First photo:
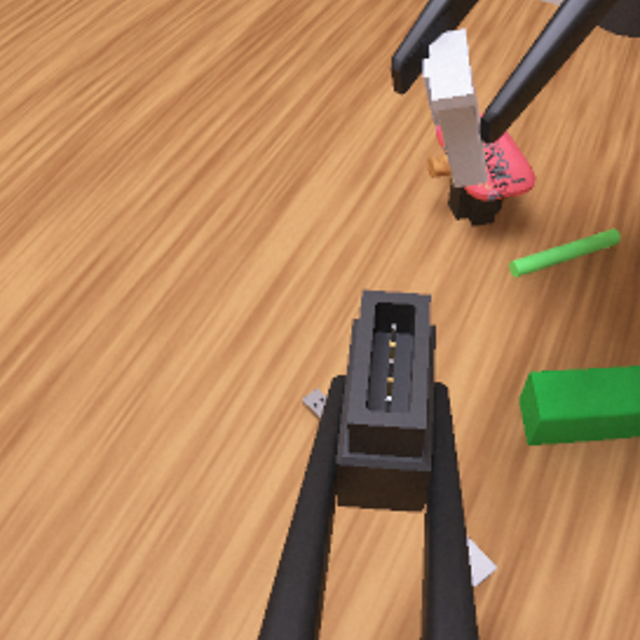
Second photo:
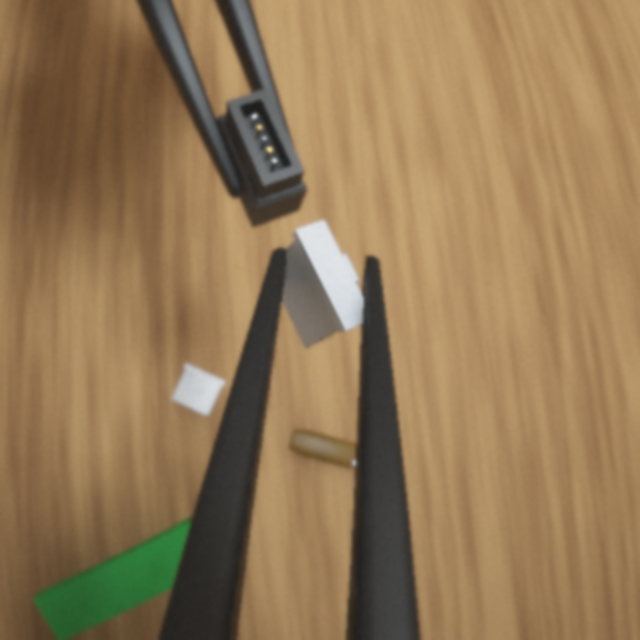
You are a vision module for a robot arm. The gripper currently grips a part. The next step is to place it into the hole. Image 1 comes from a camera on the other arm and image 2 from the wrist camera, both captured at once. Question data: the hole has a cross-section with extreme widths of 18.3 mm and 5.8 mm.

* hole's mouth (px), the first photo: (392,354)
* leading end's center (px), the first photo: (468,152)
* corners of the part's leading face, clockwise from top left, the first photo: (450,123), (480,118), (488,184), (454,189)
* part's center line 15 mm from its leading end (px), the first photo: (452,76)
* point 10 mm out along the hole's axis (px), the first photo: (395,308)
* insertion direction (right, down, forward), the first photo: [-0.03, 0.69, 0.73]
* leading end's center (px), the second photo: (296,303)
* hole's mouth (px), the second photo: (265,135)
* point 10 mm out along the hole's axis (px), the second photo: (269,113)
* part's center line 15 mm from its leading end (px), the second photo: (328,279)
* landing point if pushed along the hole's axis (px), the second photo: (292,309)
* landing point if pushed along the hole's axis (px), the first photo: (465,174)
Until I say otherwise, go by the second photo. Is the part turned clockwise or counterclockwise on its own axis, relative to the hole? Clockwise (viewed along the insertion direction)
counterclockwise
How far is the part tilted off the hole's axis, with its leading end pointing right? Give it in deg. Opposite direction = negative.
-12
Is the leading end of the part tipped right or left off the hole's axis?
left
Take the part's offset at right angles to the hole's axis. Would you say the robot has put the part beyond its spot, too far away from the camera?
No
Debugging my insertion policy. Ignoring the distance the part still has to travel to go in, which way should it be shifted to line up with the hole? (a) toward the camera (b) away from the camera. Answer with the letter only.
b
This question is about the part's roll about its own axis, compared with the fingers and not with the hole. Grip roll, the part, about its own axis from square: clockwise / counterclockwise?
counterclockwise
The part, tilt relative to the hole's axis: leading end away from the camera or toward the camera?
toward
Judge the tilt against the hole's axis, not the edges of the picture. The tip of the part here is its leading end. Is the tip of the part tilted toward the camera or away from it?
toward
